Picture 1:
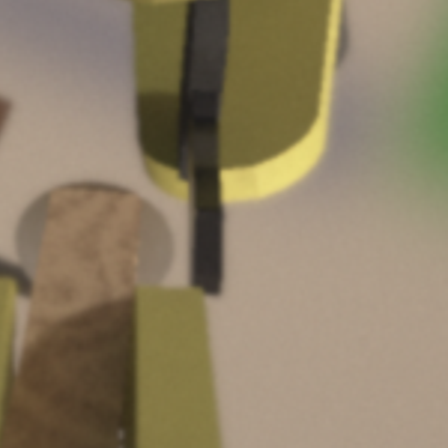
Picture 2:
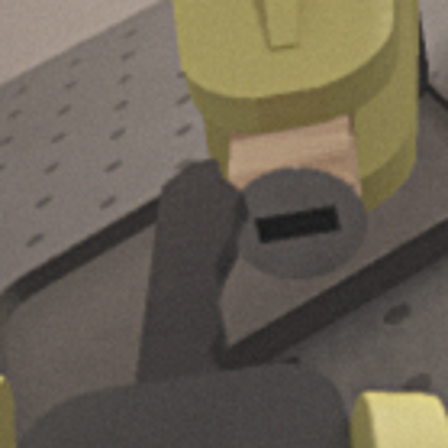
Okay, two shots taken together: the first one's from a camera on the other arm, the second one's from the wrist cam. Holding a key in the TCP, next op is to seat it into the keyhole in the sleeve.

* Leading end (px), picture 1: (207, 285)
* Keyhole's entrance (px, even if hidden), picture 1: (94, 246)
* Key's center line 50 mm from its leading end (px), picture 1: (201, 16)
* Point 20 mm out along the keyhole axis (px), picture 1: (113, 112)
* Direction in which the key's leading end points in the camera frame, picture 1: [-0.03, 0.47, -0.88]
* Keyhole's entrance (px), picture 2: (297, 224)
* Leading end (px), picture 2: (208, 171)
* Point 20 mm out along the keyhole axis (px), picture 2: (300, 367)
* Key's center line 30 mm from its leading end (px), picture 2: (186, 416)
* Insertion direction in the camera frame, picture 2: [-0.02, -0.54, 0.84]
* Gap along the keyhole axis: 3.5 mm
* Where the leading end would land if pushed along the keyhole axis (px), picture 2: (209, 150)
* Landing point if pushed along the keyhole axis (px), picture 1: (206, 313)
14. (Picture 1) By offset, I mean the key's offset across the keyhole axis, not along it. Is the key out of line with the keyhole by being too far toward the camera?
No
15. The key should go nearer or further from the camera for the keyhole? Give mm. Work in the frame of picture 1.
Nearer, 6.5 mm.
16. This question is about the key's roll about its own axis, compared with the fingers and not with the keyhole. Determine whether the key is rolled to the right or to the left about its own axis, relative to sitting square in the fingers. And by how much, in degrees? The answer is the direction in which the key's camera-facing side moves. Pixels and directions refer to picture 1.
Right, 16 deg
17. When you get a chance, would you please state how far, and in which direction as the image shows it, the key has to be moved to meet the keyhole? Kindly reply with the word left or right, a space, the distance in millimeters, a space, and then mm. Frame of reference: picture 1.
left 10.0 mm
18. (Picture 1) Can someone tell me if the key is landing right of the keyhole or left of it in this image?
It's landing right of it.
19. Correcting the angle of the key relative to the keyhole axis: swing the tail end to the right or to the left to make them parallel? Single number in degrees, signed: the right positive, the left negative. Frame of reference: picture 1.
+1
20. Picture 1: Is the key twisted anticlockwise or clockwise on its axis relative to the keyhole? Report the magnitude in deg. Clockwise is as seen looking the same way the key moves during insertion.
0 deg
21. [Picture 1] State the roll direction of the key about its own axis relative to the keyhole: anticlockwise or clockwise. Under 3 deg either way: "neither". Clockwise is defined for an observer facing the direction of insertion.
neither
